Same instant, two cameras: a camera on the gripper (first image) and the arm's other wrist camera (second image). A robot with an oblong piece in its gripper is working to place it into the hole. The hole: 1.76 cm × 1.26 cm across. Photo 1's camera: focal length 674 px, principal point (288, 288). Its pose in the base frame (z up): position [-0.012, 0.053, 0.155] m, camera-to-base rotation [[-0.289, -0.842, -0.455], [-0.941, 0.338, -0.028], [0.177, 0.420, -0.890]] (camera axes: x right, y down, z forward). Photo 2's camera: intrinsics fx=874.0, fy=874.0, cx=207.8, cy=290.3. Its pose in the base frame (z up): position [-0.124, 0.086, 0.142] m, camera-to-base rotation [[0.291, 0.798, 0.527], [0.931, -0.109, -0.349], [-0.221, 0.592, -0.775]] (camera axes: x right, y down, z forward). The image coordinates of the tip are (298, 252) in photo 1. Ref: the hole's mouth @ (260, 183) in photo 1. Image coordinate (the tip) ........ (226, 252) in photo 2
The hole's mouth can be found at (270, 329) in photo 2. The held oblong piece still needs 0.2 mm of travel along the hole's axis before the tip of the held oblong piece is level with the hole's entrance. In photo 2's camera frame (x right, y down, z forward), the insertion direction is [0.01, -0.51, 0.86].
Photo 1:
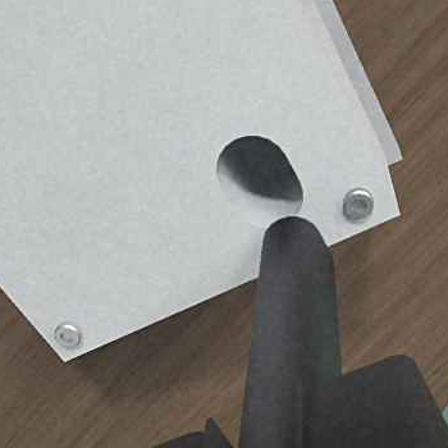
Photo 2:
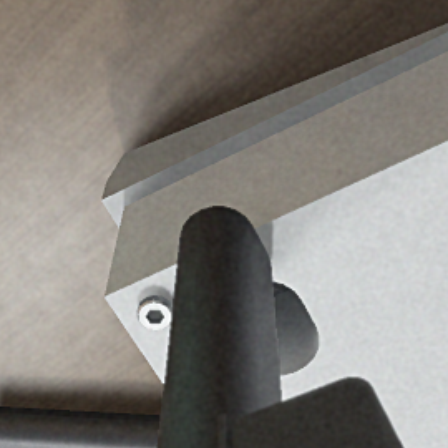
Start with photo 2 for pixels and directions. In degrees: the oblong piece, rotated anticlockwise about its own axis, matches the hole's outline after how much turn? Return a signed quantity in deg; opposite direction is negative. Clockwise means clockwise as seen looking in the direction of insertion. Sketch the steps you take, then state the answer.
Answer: Across its tip, its midline runs from (196, 264) to (255, 239)
Matched to the hole, that would run from (197, 265) to (255, 239)
So it's rolled about 0°
=> 0
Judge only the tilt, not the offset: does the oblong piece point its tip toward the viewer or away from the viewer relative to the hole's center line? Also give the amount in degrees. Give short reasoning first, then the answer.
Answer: If it were straight, the oblong piece would be seen about 28° from end-on
It's seen about 29° from end-on
Its back end leans 29 - 28 = 1° away from the viewer, so its tip points toward the viewer
=> toward, 1 degree
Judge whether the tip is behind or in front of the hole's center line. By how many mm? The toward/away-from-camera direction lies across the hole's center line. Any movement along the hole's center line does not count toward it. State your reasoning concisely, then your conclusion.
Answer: Photo 2: tip at (226, 252), hole at (270, 329)
Photo 1: tip at (298, 252), hole at (260, 183)
Let g be the gap along the axis, d the offset away from photo 2's camera, and s the offset to the right in photo 2
s ≈ -5.8 mm
In photo 2 it looks -11.4 mm out along the axis: 0.55 g + 0.83 d + 0.03 s = -11.4
In photo 1 it looks 10.9 mm out along the axis: 0.39 g - 0.89 d + 0.23 s = 10.9
Solving: g = 0.2 mm, d = -13.7 mm
=> in front, 13.7 mm
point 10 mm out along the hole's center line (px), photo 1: (255, 208)
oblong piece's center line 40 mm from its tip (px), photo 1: (295, 397)
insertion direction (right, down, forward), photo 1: [0.03, -0.52, 0.85]
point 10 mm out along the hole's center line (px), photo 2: (273, 369)
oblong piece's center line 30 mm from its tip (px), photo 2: (224, 381)
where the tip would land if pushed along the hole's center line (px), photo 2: (226, 251)
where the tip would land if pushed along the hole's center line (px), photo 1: (298, 251)
